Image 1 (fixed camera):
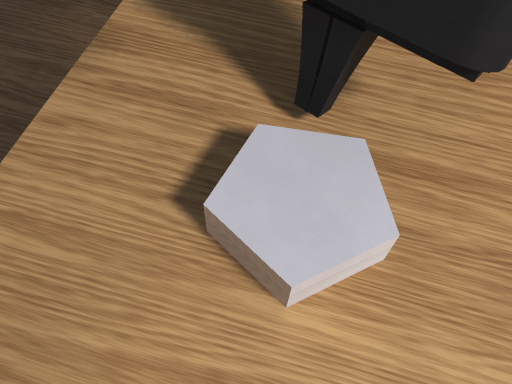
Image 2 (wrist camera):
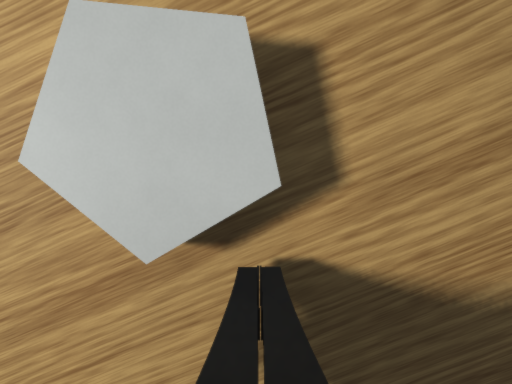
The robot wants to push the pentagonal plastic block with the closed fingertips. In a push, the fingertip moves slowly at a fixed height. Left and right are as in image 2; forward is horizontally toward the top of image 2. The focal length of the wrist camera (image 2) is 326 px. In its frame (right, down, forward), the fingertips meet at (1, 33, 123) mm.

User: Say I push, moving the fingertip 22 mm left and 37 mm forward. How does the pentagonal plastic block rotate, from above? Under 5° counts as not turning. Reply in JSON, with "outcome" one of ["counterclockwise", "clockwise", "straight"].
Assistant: {"outcome": "straight"}
